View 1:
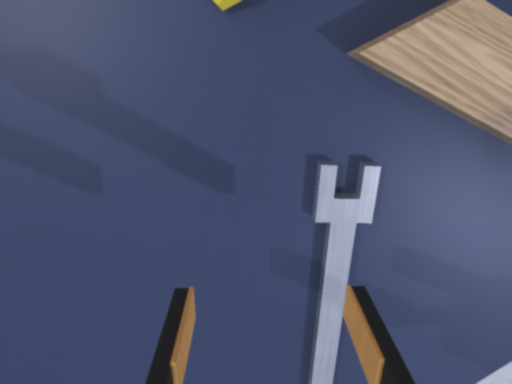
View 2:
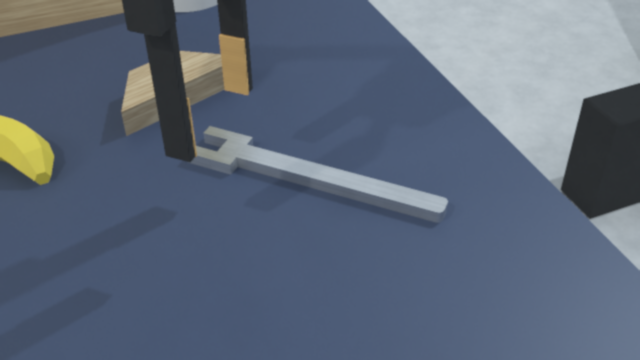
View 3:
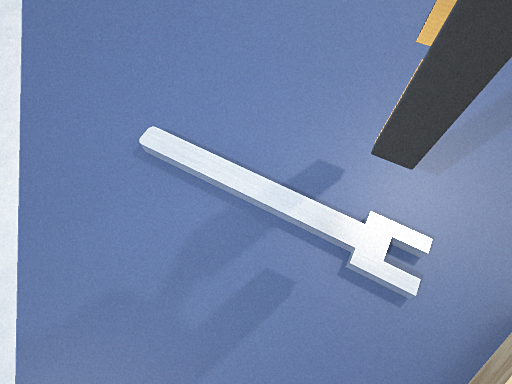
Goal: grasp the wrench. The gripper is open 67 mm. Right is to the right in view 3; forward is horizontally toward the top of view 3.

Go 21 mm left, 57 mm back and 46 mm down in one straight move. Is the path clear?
Yes
